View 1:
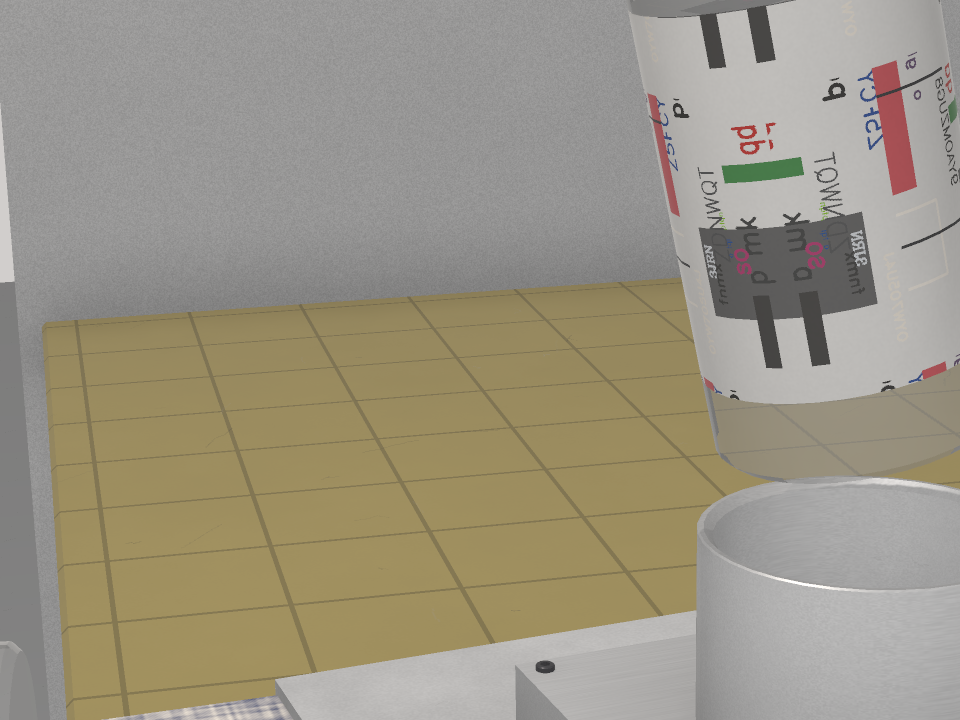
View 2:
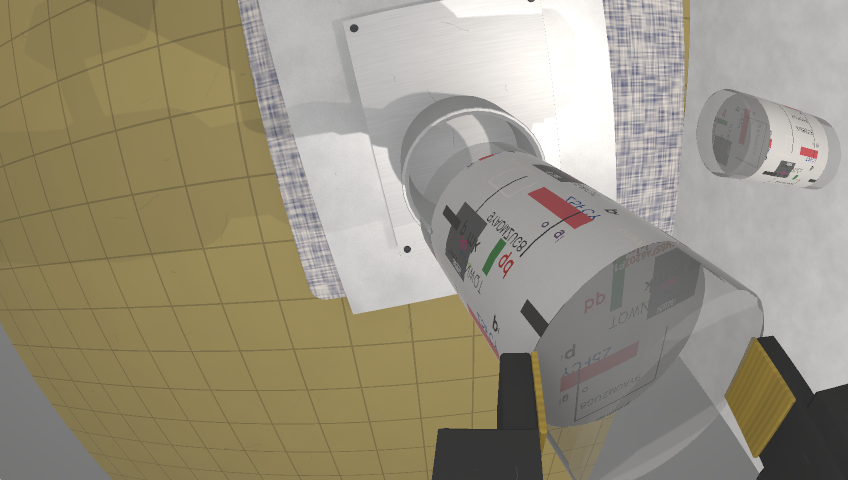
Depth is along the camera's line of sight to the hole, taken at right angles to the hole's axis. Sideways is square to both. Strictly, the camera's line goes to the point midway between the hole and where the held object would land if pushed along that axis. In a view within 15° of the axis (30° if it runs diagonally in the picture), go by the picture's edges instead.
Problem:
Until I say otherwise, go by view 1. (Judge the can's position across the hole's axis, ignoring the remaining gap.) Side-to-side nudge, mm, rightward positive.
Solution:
2.2 mm
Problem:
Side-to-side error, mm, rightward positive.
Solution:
-2.2 mm
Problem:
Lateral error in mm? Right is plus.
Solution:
-2.2 mm
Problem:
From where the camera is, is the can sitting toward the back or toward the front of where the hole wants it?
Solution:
back
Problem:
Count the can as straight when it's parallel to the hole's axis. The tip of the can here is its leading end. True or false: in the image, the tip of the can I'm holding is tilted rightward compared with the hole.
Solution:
True
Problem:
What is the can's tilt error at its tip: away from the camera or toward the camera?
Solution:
The tip is off by 4° away from the camera.
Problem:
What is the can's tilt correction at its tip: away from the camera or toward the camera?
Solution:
The tip needs 4° toward the camera.
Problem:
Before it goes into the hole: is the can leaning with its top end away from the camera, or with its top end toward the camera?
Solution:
toward
